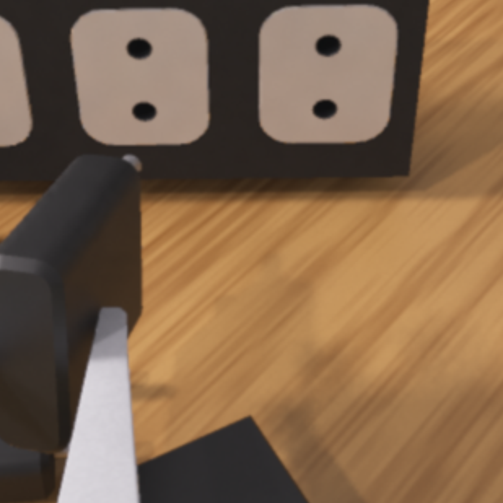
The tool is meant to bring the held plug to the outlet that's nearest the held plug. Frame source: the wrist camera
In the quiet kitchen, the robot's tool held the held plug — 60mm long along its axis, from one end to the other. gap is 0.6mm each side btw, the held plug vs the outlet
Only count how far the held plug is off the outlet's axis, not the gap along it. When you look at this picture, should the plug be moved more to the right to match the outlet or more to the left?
left

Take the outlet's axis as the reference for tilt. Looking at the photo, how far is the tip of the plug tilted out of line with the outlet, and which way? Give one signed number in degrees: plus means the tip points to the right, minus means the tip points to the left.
15°

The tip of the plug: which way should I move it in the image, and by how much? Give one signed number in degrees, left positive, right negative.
15°

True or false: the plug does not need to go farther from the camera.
False

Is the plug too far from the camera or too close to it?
Too close to the camera, by 1.5 mm.

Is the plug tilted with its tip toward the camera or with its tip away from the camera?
It's tilted 15° with its tip away from the camera.

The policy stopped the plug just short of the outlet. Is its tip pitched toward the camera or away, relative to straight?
Its tip is pitched away from the camera.

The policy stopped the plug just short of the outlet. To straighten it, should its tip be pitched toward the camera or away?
Its tip should be pitched toward the camera.
